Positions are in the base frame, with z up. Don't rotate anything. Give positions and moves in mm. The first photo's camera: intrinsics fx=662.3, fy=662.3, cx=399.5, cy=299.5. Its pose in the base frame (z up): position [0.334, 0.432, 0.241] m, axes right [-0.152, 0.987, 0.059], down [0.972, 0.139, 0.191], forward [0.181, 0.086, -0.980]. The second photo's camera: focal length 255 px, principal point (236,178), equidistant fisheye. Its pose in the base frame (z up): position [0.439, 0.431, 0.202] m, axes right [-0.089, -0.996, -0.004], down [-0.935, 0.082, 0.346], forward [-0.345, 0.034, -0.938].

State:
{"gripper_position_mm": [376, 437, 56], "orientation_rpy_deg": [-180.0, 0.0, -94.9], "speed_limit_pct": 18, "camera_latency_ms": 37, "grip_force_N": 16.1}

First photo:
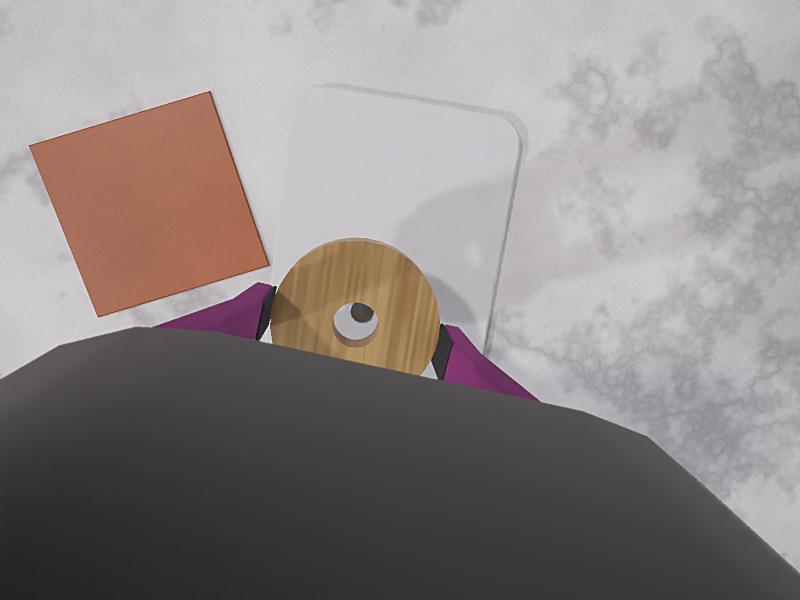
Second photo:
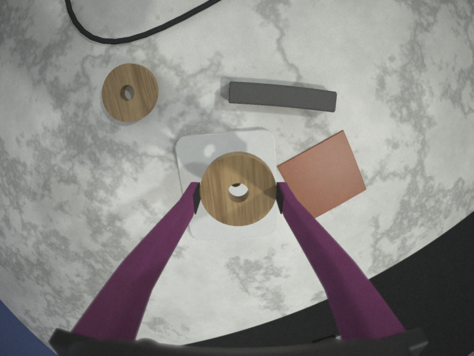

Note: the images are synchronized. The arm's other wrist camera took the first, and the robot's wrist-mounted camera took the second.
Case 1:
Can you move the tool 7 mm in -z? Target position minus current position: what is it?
[0, 0, -7]
